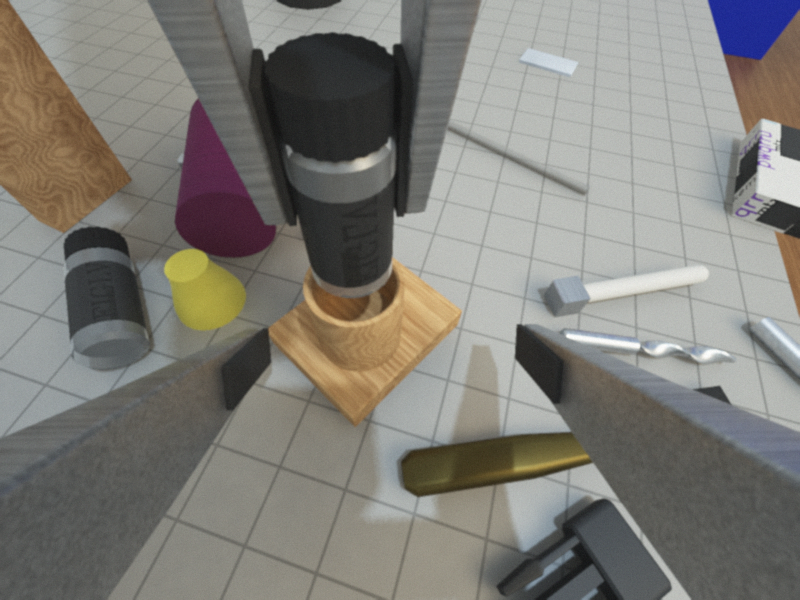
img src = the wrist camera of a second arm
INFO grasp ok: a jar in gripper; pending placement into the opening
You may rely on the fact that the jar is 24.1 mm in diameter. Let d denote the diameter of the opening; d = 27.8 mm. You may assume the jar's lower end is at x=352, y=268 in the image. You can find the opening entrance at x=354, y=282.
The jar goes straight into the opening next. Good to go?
Yes. It's lined up and straight, so slide it straight in.

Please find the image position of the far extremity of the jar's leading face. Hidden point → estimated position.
x=349, y=243

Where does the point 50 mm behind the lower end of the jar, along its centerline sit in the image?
x=336, y=116

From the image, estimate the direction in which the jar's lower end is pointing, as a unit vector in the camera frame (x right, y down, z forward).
[-0.04, 0.53, 0.84]

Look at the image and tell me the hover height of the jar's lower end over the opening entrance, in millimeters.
7.0 mm

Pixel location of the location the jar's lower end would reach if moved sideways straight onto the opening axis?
x=352, y=269

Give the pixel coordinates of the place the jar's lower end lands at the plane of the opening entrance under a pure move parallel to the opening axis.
x=354, y=281

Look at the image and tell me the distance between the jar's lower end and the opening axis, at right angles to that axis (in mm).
0.3 mm
